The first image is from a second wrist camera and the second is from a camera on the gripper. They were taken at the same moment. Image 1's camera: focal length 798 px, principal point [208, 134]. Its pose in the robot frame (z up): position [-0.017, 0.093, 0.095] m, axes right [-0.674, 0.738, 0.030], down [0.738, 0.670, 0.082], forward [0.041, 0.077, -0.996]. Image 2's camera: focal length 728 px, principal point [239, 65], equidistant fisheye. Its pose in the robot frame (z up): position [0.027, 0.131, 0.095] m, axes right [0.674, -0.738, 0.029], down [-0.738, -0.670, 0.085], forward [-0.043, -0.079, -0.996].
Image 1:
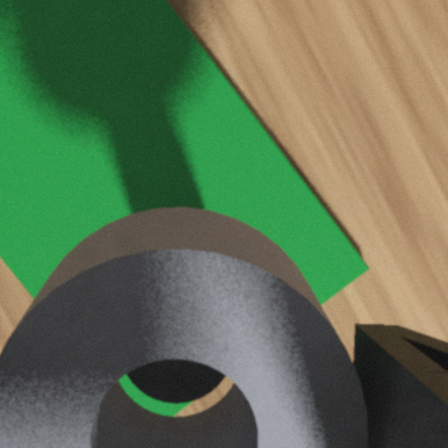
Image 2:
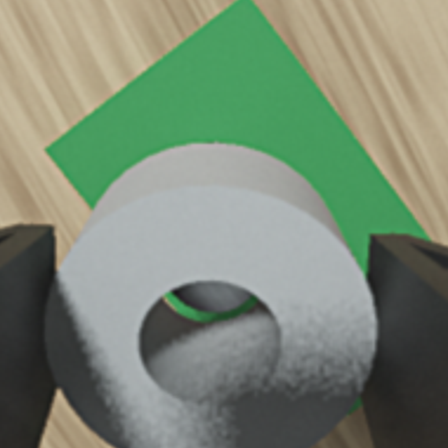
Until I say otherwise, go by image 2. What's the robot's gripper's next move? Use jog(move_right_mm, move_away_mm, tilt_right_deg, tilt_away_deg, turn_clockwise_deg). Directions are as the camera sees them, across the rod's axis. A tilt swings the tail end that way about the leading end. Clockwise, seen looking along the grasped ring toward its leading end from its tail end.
jog(0.0, 0.1, 0, 0, 0)
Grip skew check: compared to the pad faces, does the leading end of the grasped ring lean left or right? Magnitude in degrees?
0°
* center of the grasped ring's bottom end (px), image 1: [177, 354]
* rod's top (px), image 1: [176, 348]
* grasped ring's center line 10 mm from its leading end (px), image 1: [176, 394]
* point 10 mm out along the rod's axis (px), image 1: [175, 387]
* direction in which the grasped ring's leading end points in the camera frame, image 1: [-0.03, -0.08, 1.00]
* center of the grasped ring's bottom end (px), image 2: [211, 271]
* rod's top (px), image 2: [212, 267]
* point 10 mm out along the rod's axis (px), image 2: [211, 301]
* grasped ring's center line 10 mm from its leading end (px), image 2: [210, 307]
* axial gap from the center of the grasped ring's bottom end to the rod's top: 1.4 mm
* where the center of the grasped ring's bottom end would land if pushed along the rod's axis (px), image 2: [211, 267]
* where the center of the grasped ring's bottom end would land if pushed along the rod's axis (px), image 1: [177, 349]
